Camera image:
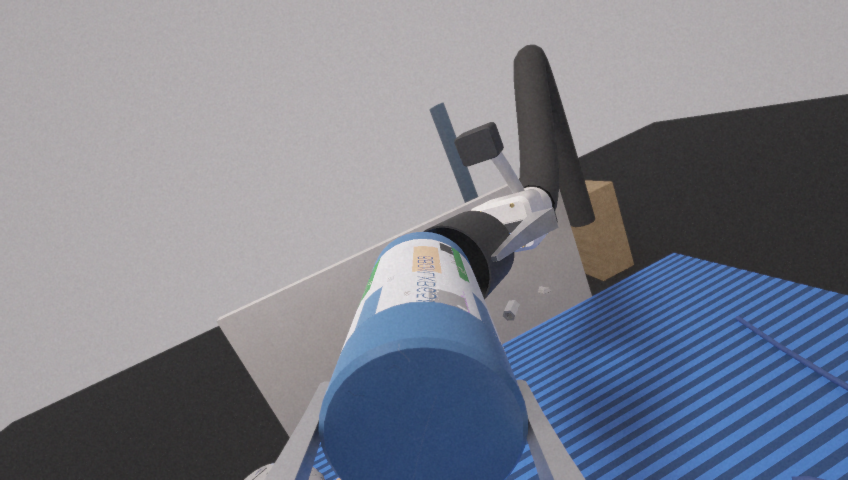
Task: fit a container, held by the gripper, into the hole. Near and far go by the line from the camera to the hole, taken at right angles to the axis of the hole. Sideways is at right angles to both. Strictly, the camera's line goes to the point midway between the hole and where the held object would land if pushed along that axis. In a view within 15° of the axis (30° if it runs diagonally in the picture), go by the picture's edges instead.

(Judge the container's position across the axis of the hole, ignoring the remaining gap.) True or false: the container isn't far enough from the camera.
True

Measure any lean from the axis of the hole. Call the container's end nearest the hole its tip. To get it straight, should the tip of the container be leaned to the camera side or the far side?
Lean it 23.7° to the camera side.

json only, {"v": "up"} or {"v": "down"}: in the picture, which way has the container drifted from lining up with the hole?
{"v": "up"}

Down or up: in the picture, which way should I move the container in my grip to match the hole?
down

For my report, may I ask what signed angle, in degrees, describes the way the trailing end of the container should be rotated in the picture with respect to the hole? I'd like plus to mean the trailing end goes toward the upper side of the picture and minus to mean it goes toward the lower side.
+17.4°

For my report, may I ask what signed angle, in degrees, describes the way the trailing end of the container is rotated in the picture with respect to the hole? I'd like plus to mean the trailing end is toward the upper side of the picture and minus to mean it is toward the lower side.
-17.4°
